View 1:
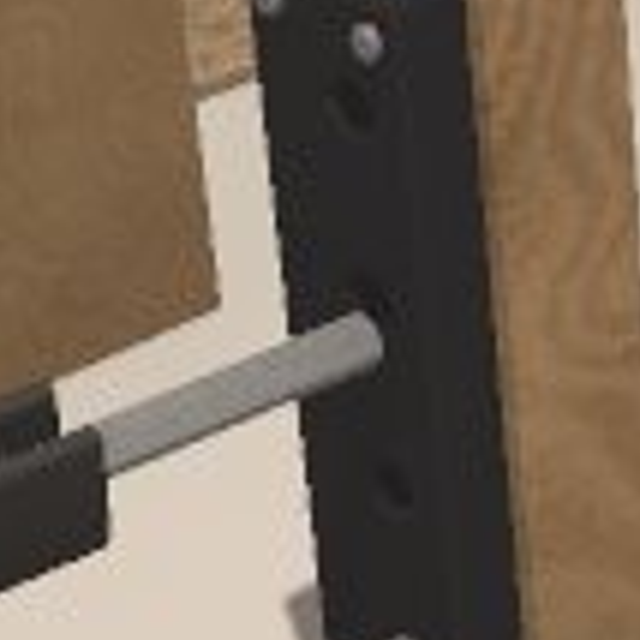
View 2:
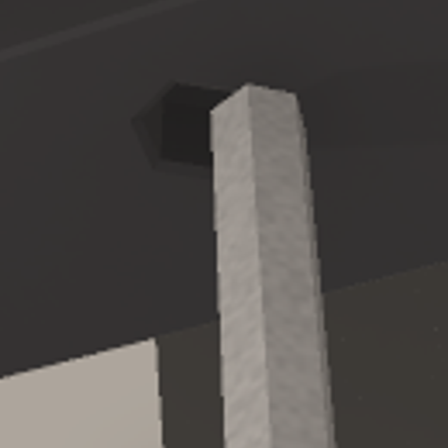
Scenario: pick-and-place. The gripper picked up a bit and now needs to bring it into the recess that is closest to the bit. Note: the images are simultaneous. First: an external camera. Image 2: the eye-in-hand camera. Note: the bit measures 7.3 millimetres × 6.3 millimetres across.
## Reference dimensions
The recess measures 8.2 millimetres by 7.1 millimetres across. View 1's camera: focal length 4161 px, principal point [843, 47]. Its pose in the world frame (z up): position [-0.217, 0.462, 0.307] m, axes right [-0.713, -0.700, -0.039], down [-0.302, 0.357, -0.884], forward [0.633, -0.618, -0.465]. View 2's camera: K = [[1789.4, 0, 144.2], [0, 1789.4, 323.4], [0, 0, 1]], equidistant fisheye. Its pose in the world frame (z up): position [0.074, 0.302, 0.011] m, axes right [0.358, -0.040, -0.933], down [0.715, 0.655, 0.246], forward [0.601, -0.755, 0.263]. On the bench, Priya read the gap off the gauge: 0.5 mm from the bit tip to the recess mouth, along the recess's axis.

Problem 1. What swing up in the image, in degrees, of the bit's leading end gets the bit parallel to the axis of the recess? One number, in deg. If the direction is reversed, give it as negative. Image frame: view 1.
4.1
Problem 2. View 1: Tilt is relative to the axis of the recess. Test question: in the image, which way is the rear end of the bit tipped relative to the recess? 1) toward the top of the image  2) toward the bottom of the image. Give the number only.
1
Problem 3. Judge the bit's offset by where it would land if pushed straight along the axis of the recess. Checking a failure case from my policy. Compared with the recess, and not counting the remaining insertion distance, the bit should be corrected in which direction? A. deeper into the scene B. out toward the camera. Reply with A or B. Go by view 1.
B
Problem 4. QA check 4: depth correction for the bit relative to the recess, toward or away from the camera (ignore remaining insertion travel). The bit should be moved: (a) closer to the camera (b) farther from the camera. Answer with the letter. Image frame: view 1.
a
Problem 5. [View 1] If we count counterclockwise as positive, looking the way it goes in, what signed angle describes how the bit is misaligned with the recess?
-6.1°
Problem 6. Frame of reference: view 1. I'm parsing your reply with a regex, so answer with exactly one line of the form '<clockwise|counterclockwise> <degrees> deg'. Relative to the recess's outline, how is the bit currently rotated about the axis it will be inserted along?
clockwise 6.1 deg
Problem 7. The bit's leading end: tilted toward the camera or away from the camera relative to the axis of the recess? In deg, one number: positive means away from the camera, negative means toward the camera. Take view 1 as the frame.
-5.4
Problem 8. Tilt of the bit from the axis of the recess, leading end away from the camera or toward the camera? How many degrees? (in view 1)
5.4° toward
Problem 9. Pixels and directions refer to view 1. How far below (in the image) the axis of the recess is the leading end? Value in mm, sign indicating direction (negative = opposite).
4.0
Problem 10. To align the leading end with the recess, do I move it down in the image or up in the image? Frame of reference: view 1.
up
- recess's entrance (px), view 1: [369, 301]
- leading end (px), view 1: [370, 337]
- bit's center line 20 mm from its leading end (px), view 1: [233, 394]
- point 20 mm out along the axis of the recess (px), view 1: [243, 366]
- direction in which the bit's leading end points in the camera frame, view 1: [0.78, -0.32, 0.54]
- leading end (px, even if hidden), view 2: [258, 117]
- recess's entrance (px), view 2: [194, 131]
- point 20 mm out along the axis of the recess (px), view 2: [189, 304]
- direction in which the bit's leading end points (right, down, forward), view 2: [0.00, -0.74, 0.68]
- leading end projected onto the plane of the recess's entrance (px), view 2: [258, 113]
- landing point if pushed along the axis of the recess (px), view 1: [373, 335]
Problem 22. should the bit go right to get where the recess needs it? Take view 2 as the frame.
no
